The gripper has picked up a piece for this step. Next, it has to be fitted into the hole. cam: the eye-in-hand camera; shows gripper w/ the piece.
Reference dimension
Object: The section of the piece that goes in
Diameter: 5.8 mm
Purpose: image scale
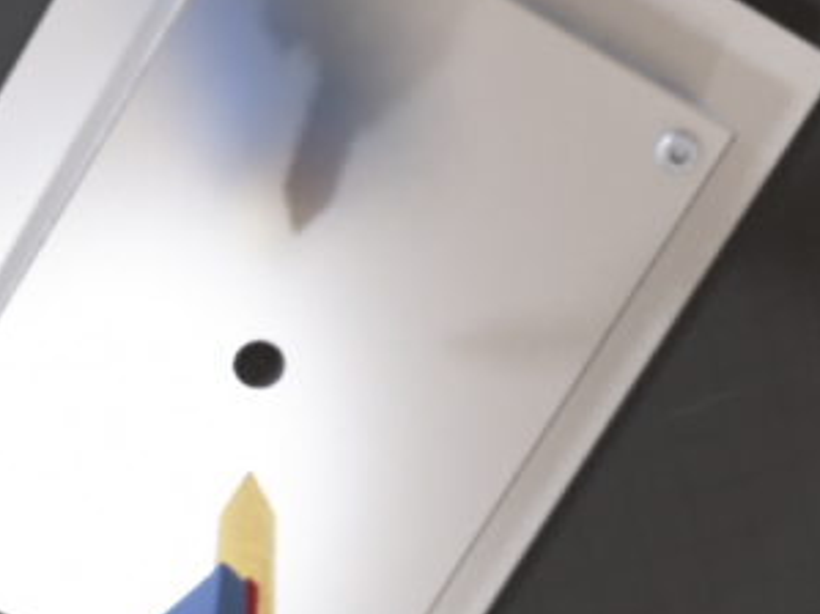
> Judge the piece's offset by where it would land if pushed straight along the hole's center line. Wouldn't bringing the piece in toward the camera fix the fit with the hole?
No
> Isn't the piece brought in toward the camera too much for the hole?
Yes
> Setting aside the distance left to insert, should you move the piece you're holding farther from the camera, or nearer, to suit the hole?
Farther
